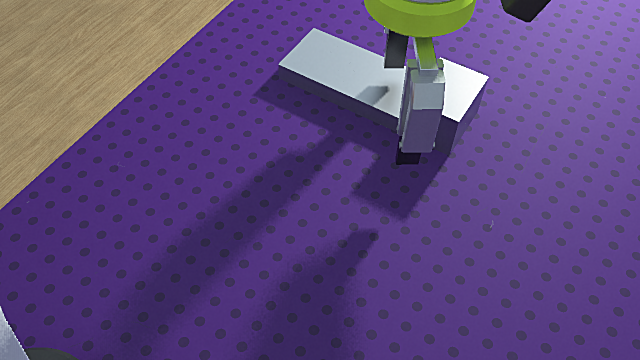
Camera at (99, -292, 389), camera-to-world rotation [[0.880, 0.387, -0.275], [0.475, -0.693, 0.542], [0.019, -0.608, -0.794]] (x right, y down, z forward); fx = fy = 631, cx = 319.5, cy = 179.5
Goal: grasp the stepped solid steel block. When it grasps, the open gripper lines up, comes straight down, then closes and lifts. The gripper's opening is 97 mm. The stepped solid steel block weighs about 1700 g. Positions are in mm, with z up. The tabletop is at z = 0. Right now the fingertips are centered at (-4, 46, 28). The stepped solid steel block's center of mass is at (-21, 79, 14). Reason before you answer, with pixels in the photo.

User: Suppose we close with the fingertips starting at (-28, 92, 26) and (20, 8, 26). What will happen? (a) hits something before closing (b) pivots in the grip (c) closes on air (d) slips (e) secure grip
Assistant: Open fingertips: (395, 67) and (407, 156)
Their height above the table: 26 mm
Way in: clear.
The fingers overlap it by 14 mm from their tips.
They meet a corner or a slope.
That's too steep for friction to hold.
Answer: d
